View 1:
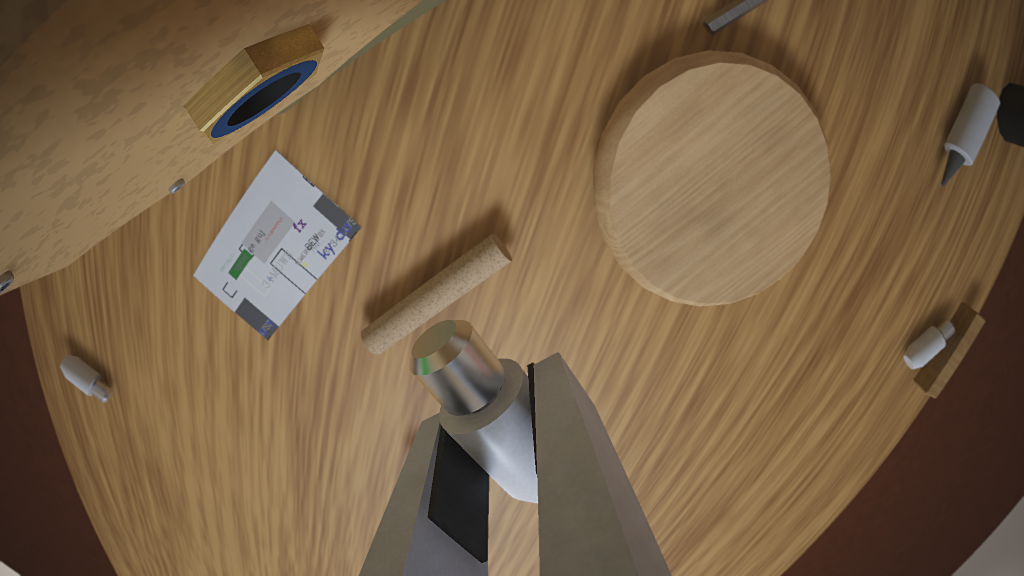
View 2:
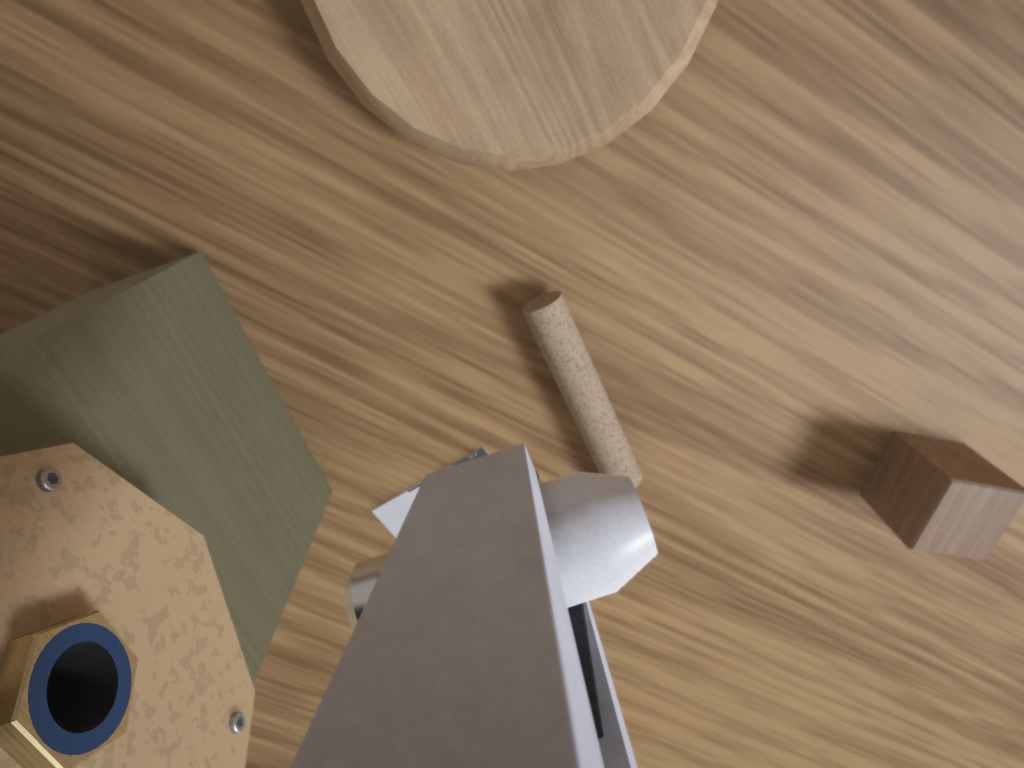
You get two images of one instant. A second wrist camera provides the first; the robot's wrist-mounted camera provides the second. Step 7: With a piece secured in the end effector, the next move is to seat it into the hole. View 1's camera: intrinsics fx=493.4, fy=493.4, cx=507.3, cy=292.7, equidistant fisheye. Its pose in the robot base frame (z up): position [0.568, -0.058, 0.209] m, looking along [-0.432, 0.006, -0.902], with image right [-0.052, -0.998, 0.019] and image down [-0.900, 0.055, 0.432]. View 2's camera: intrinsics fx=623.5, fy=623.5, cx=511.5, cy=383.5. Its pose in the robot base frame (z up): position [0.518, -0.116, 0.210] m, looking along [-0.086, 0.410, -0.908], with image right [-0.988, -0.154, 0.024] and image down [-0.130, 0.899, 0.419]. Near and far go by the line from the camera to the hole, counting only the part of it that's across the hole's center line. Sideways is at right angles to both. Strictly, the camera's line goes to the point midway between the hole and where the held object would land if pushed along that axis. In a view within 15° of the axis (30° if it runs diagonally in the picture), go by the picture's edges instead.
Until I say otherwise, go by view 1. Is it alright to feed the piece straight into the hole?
Not yet. Tilt the piece's tail end 3° towards the camera, pivoting on its leading end. Then slide it straight in.

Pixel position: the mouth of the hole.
(263, 99)

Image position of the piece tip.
(433, 338)

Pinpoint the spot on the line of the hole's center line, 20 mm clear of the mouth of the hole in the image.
(337, 208)

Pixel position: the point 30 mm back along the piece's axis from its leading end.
(524, 446)

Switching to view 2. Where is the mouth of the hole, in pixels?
(84, 685)

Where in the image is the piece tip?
(358, 608)

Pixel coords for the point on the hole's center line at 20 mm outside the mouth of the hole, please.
(200, 653)

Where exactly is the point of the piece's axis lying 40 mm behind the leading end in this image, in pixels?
(620, 521)

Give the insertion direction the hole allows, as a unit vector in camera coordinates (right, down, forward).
[-0.95, 0.30, 0.11]

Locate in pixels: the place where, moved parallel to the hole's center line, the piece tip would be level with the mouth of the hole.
(84, 685)

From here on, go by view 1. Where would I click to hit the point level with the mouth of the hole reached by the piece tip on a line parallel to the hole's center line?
(264, 98)
